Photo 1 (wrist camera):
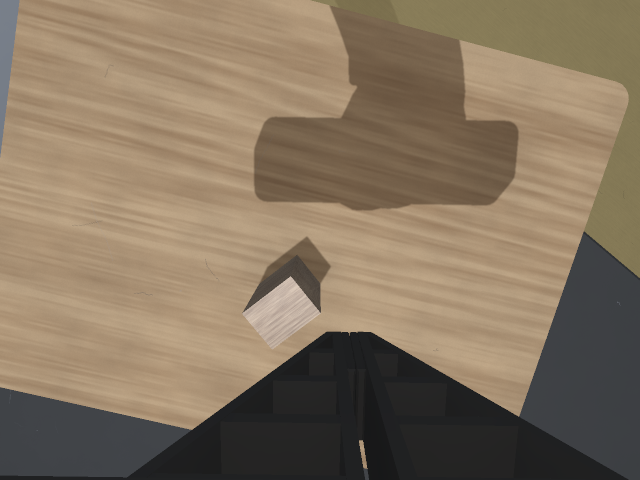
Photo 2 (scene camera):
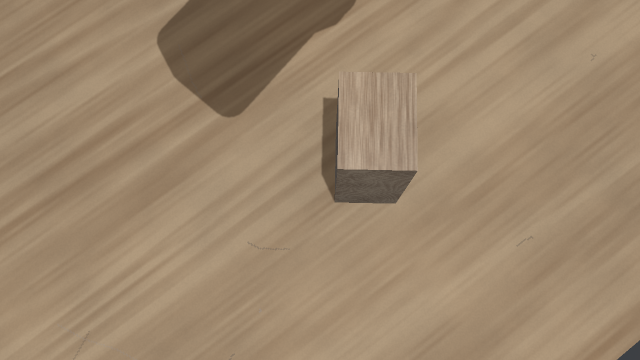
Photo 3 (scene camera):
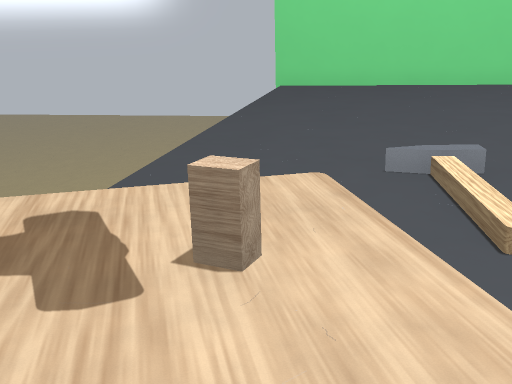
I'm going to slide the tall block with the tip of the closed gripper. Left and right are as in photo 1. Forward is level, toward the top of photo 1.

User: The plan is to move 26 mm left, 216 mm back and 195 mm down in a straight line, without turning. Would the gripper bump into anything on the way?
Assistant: Yes
